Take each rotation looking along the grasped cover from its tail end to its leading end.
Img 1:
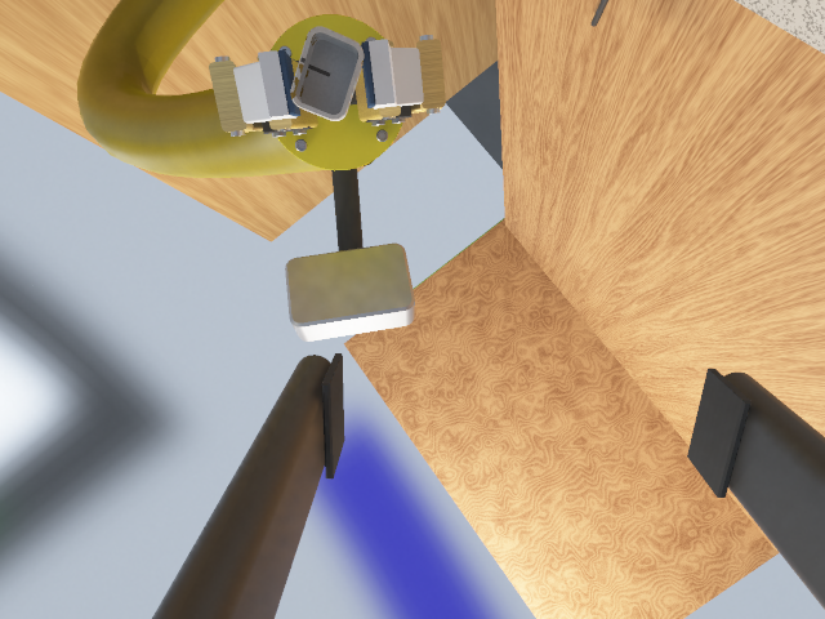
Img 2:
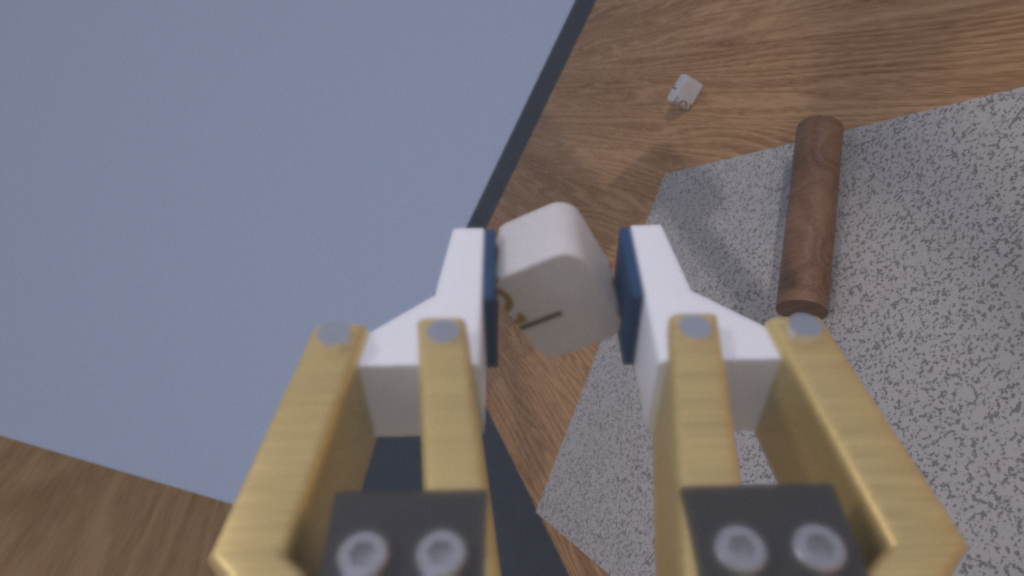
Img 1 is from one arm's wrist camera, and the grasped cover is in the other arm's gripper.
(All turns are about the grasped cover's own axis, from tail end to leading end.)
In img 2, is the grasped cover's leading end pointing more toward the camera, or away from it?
away
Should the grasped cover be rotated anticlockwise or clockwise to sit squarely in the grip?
clockwise
